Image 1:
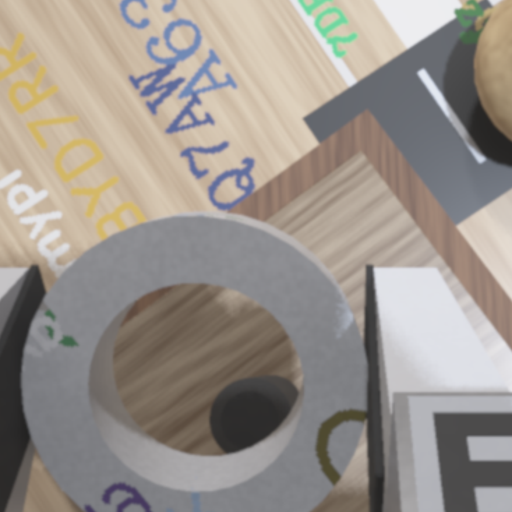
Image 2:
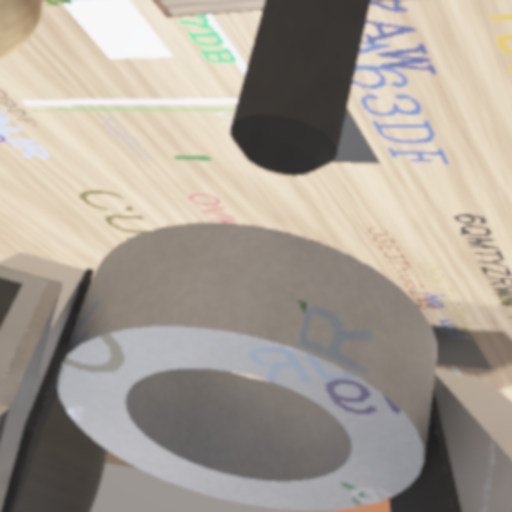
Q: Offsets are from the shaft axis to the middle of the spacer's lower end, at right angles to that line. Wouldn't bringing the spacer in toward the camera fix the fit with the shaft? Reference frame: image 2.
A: Yes
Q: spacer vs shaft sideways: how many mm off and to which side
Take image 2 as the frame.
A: 2.4 mm, right
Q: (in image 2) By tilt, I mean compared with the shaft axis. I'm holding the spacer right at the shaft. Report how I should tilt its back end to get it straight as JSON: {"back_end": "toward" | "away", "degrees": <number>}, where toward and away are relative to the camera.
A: {"back_end": "away", "degrees": 13}
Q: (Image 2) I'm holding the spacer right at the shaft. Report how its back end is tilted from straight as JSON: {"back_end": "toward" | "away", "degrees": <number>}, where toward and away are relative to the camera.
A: {"back_end": "toward", "degrees": 13}
